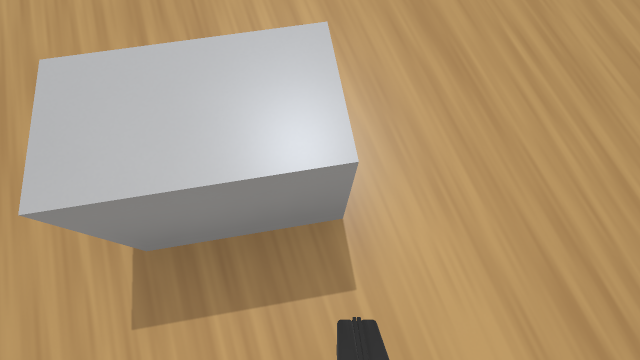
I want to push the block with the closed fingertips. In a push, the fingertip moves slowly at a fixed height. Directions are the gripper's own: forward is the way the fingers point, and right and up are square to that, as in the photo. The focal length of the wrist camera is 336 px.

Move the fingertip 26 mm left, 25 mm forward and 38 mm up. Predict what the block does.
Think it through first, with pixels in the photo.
The push goes from [355, 331] to [271, 178].
In the photo, it goes mostly up.
The center of mass is at [222, 155]. Projected to the push's height, it's at [229, 166].
The push's line passes right of the center of mass.
Pushing up, right of the center of mass, turns it counterclockwise.
Answer: It slides, and turns counterclockwise by about 15° (seen from above).
